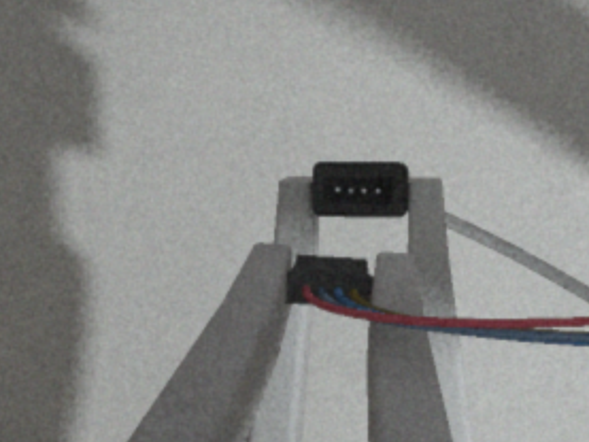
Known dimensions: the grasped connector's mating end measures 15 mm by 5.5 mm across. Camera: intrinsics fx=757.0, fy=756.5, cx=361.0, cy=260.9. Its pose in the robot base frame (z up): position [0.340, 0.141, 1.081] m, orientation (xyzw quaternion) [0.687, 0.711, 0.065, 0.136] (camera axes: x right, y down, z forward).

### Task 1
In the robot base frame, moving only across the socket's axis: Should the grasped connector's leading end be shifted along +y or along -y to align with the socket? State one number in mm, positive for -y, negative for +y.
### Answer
-4.7
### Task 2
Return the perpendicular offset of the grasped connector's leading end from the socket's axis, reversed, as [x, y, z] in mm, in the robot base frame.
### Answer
[-16.7, 4.7, -3.1]
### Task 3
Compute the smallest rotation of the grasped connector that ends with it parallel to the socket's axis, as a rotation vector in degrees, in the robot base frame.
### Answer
[5, -5, 1]
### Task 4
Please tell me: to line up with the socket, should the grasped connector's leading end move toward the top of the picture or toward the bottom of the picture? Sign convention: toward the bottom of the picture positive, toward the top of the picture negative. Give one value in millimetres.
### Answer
-16.8
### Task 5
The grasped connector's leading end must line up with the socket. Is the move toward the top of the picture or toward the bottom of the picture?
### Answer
Up
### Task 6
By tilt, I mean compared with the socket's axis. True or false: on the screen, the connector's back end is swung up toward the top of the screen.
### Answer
False
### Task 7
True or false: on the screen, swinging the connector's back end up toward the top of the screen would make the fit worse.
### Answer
False
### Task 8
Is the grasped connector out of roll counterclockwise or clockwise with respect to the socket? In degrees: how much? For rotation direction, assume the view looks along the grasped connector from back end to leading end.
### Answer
Clockwise, 3.4°
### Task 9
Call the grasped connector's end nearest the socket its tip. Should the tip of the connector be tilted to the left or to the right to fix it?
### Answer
The tip should be tilted to the right.
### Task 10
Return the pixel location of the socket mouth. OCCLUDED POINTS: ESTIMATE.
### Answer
[357, 190]
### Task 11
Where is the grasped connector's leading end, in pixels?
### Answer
[331, 268]
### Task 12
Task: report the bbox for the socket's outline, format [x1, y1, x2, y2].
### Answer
[322, 177, 392, 203]
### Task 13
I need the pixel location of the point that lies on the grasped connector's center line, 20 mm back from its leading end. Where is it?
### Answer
[329, 290]
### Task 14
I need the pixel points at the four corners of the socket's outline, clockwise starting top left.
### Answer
[322, 177], [392, 177], [391, 203], [322, 203]
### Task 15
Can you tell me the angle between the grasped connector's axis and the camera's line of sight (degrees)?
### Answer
12.0°
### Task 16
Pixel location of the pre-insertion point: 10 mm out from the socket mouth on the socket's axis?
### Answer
[353, 191]
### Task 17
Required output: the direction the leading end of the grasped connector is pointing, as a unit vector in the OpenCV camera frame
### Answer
[-0.02, -0.20, 0.98]
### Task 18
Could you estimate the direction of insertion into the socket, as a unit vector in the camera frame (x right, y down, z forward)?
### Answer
[0.06, -0.11, 0.99]
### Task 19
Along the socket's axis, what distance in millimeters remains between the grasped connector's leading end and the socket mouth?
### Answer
Hard to tell when looking along the axis: probably 0 to 10 mm. A look from the side would help.
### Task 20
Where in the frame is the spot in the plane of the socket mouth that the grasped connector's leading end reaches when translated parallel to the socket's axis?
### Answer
[333, 266]
